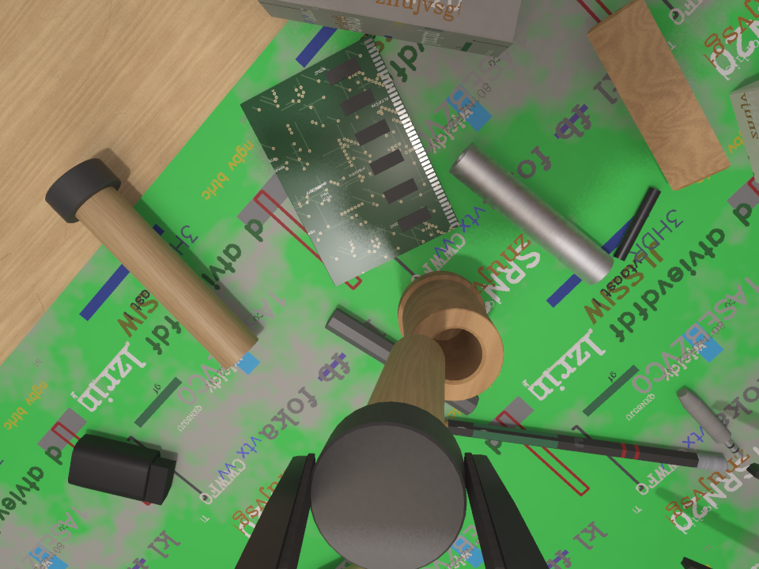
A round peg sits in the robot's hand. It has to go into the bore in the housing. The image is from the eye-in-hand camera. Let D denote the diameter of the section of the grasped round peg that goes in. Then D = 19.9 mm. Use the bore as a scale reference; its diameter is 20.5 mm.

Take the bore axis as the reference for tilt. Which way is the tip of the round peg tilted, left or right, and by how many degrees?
Right, 4 degrees

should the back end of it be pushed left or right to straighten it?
right

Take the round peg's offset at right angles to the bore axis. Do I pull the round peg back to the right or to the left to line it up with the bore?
right

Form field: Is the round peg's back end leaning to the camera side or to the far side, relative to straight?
The back end leans 8° to the camera side.

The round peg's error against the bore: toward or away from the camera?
Toward
